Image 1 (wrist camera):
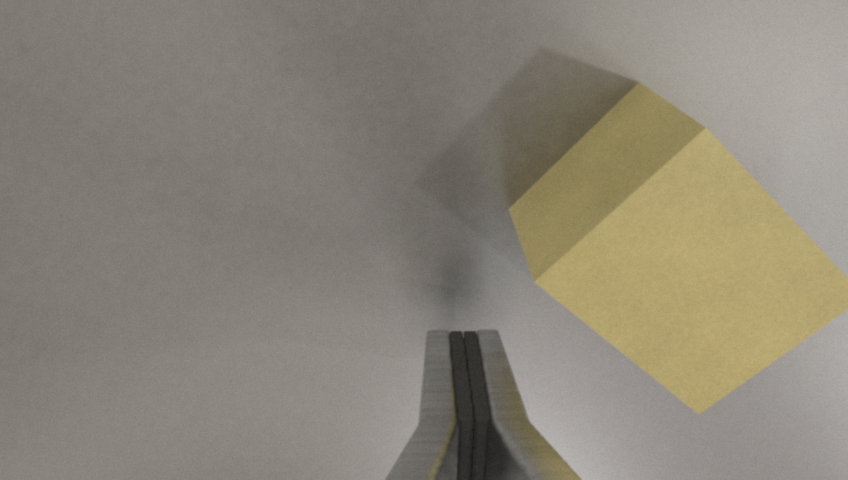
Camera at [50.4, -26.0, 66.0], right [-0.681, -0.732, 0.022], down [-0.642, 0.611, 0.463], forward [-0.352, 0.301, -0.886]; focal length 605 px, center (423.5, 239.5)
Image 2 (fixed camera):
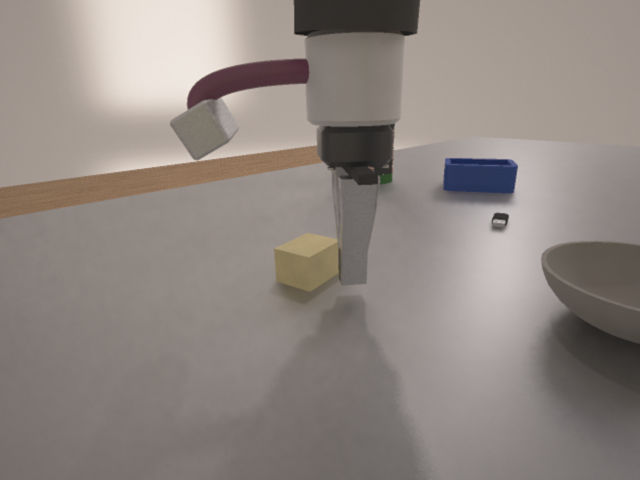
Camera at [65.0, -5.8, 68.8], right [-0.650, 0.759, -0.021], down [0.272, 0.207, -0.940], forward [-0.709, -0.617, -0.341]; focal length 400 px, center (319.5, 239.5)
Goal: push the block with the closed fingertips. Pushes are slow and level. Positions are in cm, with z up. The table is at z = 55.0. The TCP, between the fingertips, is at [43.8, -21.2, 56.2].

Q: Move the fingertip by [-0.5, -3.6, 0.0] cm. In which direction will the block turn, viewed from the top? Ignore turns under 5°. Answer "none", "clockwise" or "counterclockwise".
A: none
